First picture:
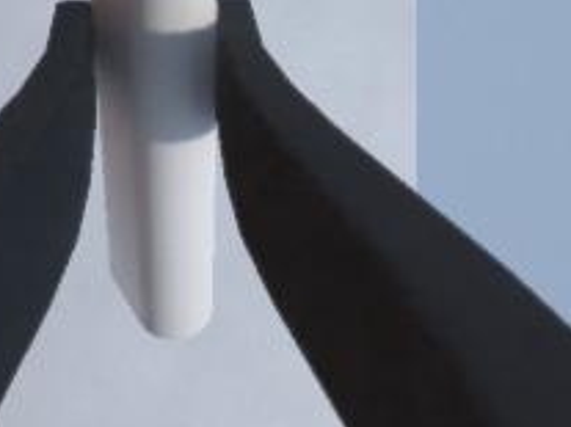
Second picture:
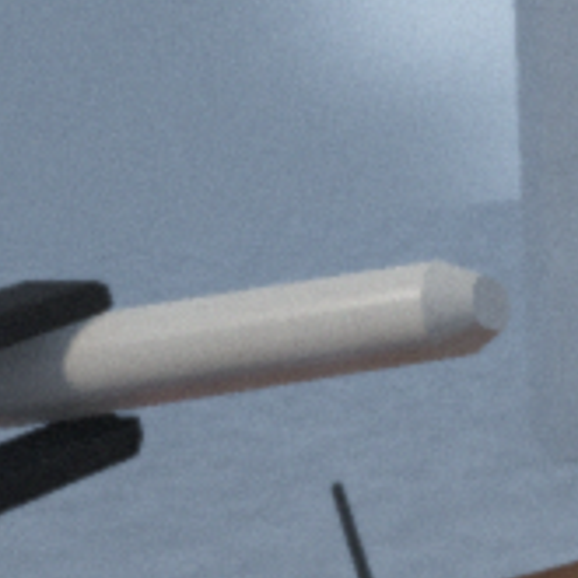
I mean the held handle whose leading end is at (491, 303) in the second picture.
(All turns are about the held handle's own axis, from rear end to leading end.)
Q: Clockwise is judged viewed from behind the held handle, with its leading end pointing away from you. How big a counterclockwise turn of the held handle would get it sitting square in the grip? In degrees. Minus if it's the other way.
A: -26
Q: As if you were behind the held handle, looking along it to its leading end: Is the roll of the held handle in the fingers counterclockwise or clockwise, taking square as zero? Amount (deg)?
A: Counterclockwise, 26°
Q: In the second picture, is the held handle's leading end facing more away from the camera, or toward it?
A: Toward
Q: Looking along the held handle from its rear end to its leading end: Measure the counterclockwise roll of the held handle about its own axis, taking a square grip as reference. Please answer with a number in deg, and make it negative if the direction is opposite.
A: 26
